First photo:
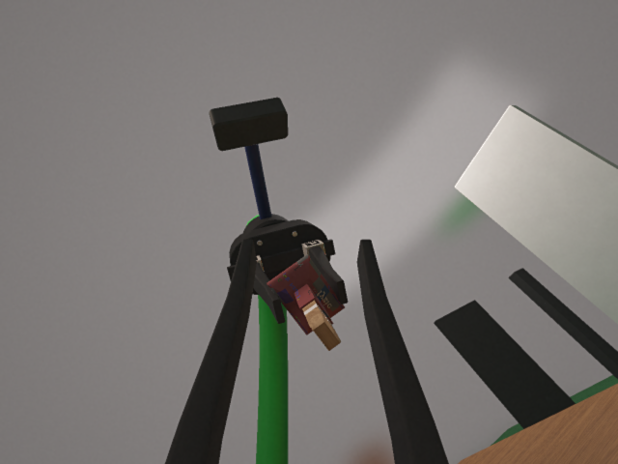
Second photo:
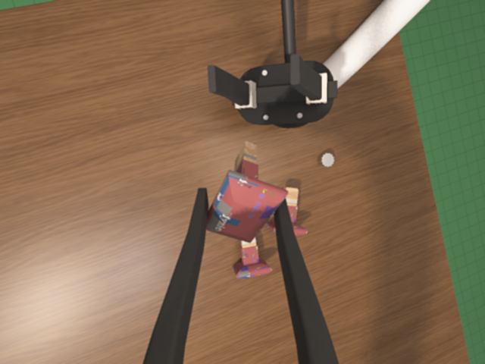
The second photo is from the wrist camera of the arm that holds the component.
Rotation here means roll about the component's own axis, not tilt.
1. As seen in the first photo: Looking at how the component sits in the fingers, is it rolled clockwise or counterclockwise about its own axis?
Counterclockwise

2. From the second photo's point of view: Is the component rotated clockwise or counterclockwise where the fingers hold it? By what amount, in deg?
Clockwise, 22 degrees
